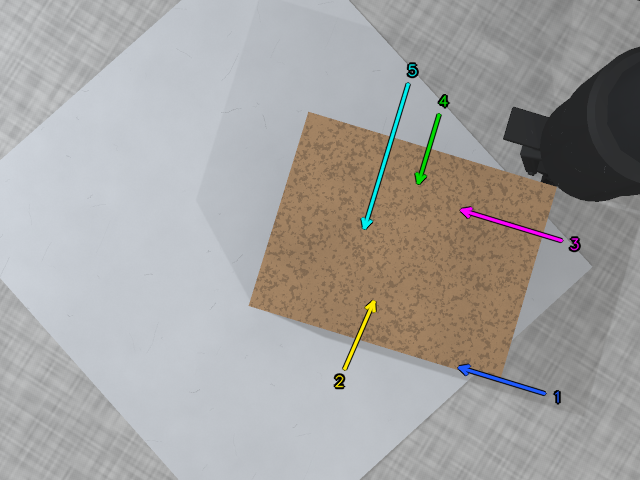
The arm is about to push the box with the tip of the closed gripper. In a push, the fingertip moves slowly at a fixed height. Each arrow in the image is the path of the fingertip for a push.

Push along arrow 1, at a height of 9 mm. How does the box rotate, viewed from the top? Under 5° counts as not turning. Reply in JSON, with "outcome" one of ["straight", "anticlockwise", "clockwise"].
{"outcome": "clockwise"}
